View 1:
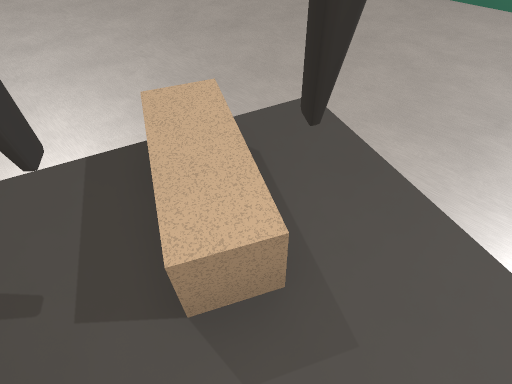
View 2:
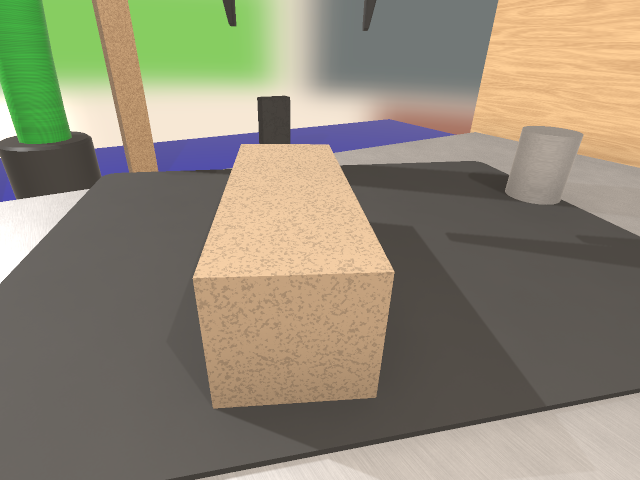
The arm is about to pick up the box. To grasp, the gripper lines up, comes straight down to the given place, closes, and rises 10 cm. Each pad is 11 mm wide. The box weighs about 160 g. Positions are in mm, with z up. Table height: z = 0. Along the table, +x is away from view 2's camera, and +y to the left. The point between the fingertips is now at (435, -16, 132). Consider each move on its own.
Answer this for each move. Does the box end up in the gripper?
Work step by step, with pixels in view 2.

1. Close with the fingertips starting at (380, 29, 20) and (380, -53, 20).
Open fingertips: (226, 221) and (352, 224)
Their height above the table: 20 mm
Way in: clear.
The fingers overlap it by 39 mm from their tips.
Width at the pads: 63 mm
Once gripped, the pads press on it about 5° from head-on.
Weight: about 160 g
Center of mass: (289, 234), 35 mm horizontally from the middle of where it's gripped
The pads can hold that.
Answer: Yes.

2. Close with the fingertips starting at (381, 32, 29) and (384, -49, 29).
Open fingertips: (218, 208) and (346, 210)
Their height above the table: 29 mm
Way in: clear.
The fingers overlap it by 30 mm from their tips.
Width at the pads: 63 mm
Once gripped, the pads press on it about 5° from head-on.
Weight: about 160 g
Center of mass: (289, 234), 37 mm horizontally from the middle of where it's gripped
The pads can hold that.
Answer: Yes.
